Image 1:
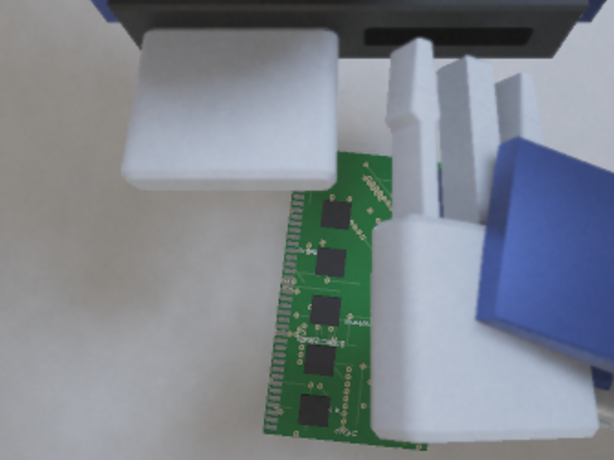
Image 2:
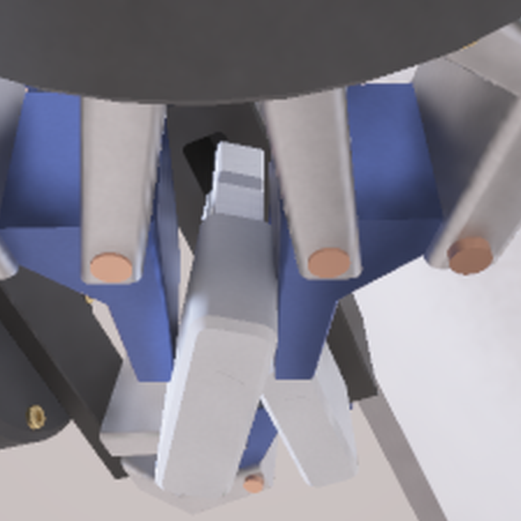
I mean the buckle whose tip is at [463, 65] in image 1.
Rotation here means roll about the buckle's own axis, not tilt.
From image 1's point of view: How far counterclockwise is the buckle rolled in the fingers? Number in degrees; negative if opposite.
-13
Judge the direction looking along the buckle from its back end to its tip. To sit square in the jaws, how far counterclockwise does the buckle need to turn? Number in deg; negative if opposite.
+13
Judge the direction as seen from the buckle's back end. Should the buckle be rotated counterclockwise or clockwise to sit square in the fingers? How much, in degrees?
counterclockwise, 13°
